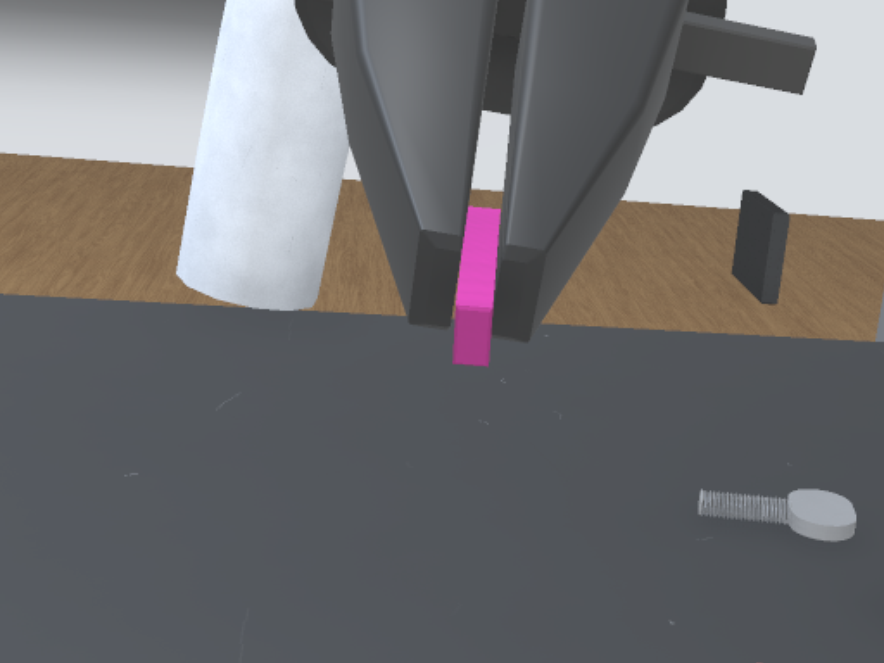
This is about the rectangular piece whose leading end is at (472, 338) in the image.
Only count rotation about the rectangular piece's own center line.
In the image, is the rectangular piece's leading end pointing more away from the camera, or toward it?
Toward

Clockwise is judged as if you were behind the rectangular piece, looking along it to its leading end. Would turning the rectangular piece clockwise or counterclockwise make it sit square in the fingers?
Counterclockwise

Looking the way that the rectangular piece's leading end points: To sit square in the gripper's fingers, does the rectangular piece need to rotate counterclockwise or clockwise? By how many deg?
4.8° counterclockwise
